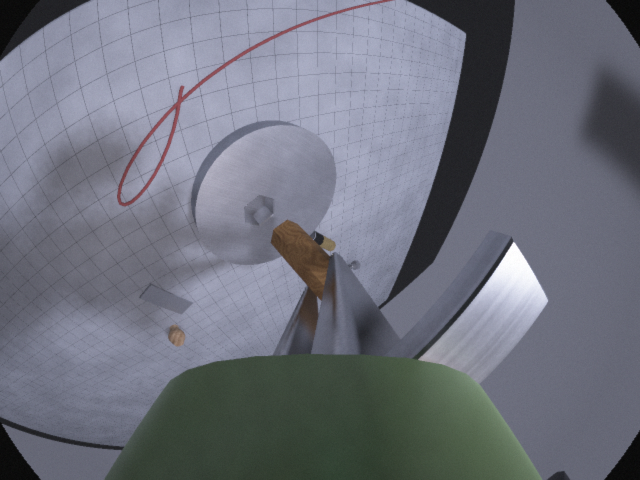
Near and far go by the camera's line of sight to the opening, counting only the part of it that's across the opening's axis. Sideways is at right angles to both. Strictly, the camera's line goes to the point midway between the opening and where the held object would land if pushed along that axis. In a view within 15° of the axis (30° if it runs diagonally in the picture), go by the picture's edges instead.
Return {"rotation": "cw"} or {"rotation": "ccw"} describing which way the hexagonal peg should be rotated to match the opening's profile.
{"rotation": "ccw"}

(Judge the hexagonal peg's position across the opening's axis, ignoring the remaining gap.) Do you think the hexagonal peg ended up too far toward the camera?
No

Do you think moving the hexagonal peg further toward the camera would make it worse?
No

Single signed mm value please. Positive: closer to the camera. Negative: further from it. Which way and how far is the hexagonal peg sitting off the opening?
-6.3

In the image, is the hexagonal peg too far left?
No

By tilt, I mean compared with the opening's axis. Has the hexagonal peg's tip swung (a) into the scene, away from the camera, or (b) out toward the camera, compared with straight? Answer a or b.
b

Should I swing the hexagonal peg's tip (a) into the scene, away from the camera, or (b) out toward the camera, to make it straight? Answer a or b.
a

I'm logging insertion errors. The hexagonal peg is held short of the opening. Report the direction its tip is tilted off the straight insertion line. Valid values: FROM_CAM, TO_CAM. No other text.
TO_CAM
